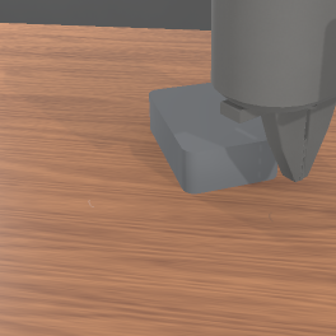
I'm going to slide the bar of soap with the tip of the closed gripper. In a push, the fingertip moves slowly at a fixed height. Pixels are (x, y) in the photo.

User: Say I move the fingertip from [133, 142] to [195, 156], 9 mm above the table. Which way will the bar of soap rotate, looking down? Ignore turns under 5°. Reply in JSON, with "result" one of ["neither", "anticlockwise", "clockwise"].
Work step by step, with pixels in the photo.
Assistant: In the photo, it goes mostly right.
The center of mass is at [208, 130]. Projected to the push's height, it's at [208, 135].
The push's line passes below the center of mass.
Pushing right, below the center of mass, turns it counterclockwise.
Answer: {"result": "anticlockwise"}
